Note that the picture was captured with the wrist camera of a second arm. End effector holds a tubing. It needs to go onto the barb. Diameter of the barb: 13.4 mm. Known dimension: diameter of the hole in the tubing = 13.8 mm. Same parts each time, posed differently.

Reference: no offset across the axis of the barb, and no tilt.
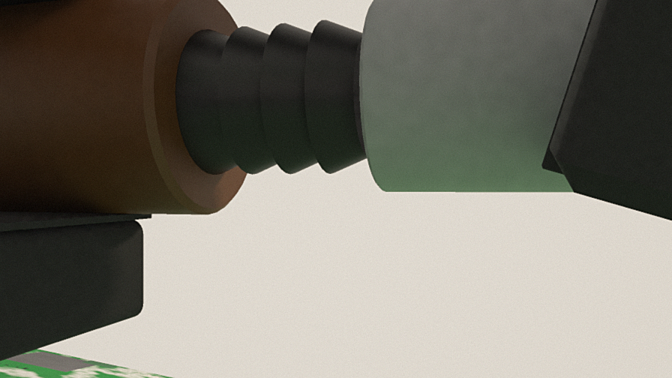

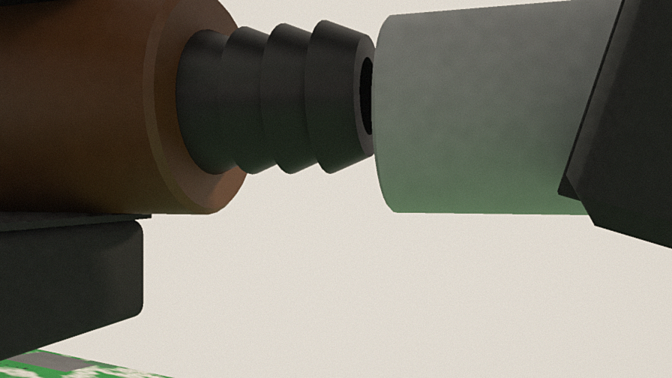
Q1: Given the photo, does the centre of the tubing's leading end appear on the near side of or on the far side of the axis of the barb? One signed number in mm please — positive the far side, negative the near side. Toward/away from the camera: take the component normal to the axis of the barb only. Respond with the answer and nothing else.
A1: -0.6
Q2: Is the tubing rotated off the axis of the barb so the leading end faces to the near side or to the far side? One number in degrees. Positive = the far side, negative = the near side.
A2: 0
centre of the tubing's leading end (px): (393, 115)
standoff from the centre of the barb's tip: 2.2 mm

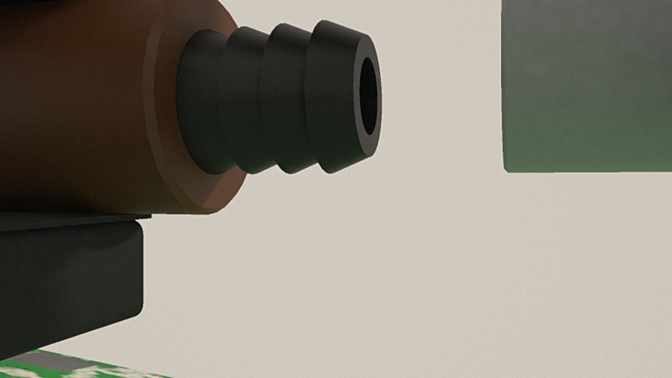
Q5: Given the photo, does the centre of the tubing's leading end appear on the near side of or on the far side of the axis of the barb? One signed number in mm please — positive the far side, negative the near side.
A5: -0.8
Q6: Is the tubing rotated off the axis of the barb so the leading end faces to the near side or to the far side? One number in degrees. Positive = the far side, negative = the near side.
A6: 0
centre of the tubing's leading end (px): (504, 69)
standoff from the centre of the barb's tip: 11.3 mm

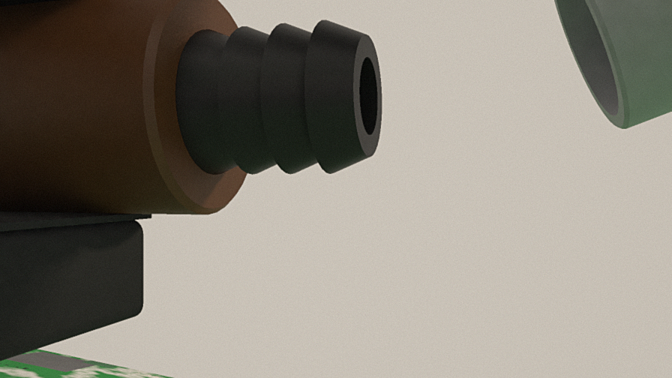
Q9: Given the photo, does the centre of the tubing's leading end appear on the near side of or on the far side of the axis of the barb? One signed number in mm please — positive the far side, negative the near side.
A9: +5.2
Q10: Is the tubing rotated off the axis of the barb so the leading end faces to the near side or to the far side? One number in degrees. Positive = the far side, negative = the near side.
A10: -5
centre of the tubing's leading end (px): (583, 40)
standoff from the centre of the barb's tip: 17.6 mm

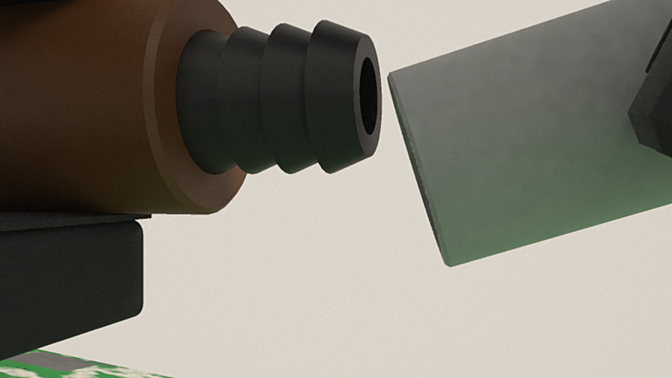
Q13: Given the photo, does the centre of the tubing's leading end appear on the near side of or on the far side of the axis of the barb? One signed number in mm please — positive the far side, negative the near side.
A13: -2.2
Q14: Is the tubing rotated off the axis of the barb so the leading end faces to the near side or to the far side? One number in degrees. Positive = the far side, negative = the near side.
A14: -12
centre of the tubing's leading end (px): (415, 170)
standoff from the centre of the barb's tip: 4.3 mm

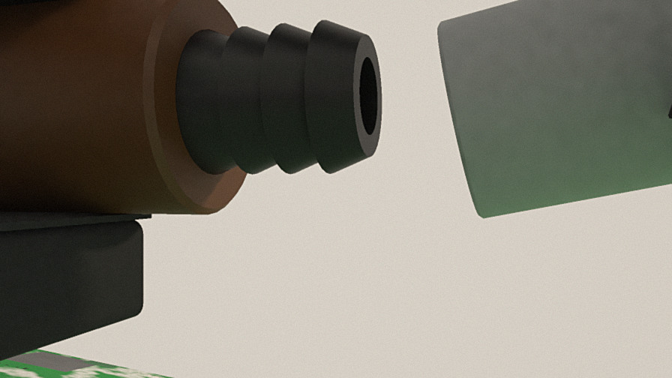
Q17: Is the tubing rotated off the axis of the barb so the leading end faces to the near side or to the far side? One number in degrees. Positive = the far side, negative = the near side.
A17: -2
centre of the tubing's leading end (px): (459, 121)
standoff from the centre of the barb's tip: 7.7 mm

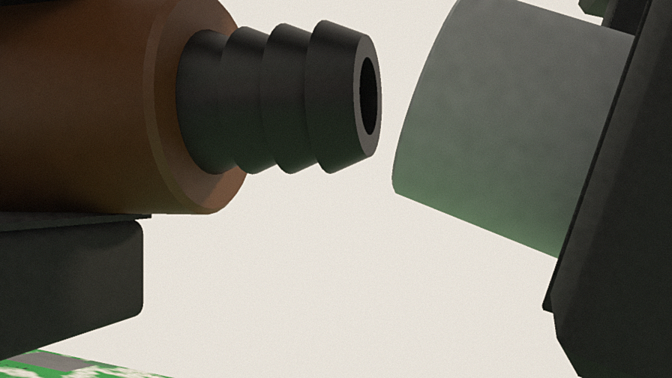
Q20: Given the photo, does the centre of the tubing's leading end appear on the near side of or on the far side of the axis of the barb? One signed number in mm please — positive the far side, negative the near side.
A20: -4.1
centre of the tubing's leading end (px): (433, 93)
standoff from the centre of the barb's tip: 6.1 mm

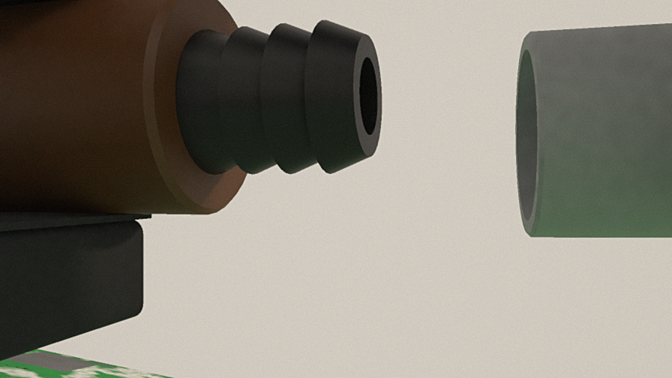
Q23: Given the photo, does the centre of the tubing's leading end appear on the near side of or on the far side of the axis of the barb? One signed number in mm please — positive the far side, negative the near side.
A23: +0.2
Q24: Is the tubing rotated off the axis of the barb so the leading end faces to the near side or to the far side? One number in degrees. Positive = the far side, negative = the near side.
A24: -6
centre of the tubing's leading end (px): (525, 135)
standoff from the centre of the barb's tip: 12.9 mm
